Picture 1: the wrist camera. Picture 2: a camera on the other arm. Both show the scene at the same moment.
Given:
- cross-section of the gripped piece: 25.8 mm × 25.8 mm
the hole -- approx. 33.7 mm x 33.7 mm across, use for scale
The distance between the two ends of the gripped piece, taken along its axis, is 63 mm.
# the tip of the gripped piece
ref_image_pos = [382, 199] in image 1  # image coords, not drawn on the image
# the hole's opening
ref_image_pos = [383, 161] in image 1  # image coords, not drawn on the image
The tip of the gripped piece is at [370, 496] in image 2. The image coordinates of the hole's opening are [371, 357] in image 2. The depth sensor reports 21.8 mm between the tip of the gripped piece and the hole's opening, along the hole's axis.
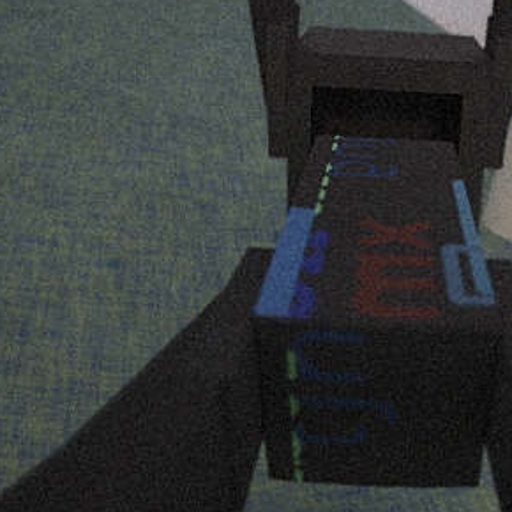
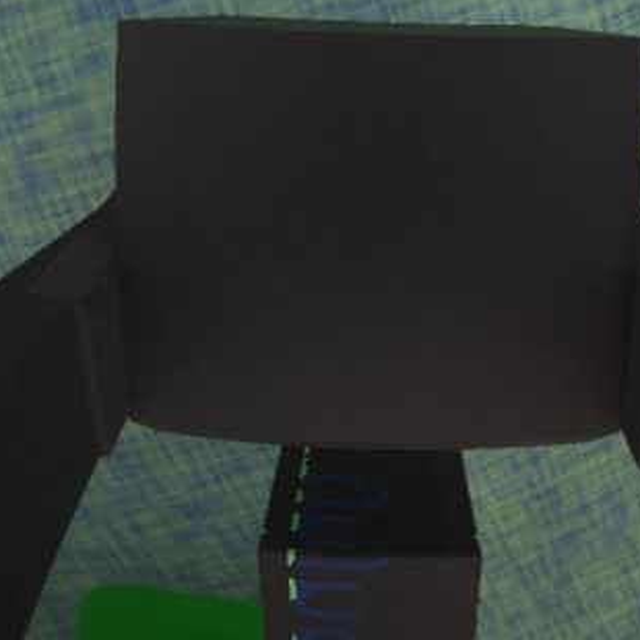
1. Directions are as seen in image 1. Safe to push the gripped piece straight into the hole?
Yes. It's lined up and straight, so guide it straight in.
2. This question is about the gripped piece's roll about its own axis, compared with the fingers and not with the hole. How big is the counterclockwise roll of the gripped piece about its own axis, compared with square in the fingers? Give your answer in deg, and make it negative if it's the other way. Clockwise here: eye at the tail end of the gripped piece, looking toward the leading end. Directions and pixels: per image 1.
0.0
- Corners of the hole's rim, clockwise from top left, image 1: [311, 85], [463, 94], [452, 231], [309, 224]
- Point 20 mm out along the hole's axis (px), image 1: [382, 196]
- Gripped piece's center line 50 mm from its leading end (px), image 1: [376, 350]
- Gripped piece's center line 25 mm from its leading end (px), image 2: [370, 620]
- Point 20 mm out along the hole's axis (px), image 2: [370, 485]
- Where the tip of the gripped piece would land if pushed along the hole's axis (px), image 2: [371, 357]
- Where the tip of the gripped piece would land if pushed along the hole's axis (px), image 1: [383, 161]
